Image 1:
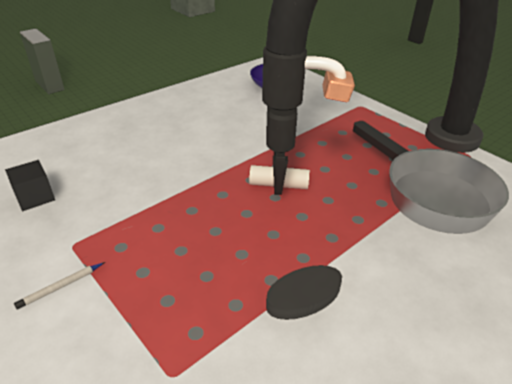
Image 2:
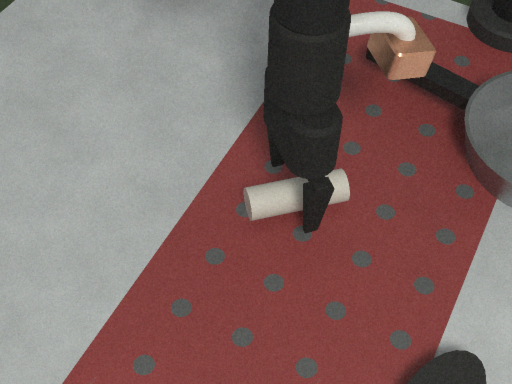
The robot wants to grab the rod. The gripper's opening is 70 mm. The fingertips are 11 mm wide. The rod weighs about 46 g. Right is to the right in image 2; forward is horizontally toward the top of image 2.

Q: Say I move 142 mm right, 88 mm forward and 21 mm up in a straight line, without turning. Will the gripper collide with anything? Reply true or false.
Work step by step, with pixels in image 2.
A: Path of the gripper's tip: (293, 196) to (452, 104)
Height above the table: 11 mm to 32 mm
After 155 mm, a finger hits the pan at (469, 137).
Answer: true
